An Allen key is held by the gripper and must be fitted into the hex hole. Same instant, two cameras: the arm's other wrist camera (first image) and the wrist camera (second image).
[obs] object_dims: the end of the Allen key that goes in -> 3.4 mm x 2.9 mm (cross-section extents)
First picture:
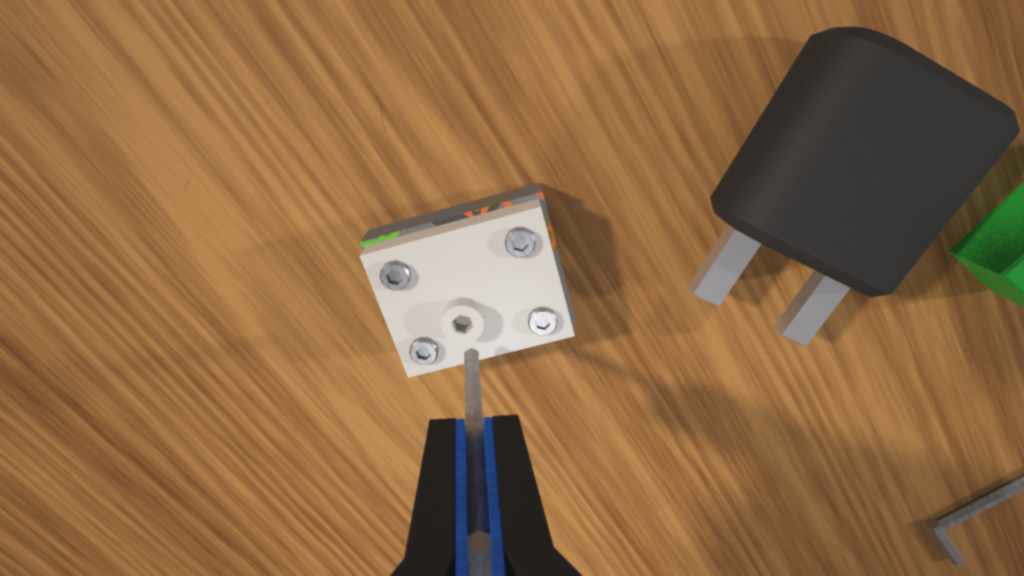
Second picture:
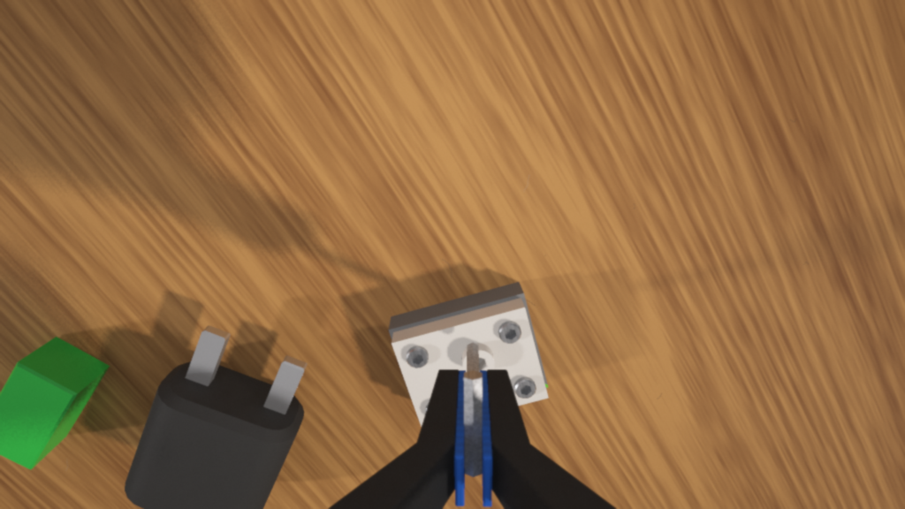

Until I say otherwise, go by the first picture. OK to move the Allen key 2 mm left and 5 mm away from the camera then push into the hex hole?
Not yet. That move goes the wrong way. Swing the Allen key's rear end 4.4° left and 3.5° toward the camera, pivoting on its leading end. Twist it 14.9° counterclockwise, as seen from its rear end. Move the Allen key 2 mm left and 5 mm toward the camera. Then slide it straight in.
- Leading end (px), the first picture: (471, 354)
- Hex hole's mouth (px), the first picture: (462, 324)
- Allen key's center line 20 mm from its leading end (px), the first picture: (474, 420)
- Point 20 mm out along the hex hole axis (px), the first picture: (454, 378)
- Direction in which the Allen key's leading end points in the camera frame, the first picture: [-0.08, -0.45, 0.89]
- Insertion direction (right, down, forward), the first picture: [-0.01, -0.38, 0.92]
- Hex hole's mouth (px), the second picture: (478, 364)
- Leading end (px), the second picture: (472, 348)
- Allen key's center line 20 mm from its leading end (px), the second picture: (472, 386)
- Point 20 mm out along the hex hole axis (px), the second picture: (486, 410)
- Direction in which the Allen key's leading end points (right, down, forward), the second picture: [0.04, -0.24, 0.97]
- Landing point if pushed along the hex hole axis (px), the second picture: (472, 345)
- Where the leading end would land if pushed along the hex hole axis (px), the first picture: (471, 350)

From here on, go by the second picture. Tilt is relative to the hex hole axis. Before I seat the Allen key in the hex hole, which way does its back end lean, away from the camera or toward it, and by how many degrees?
Toward the camera, by 4.5 degrees.

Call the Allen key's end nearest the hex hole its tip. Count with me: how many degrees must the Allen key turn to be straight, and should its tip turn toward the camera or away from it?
4.5 degrees, toward the camera.
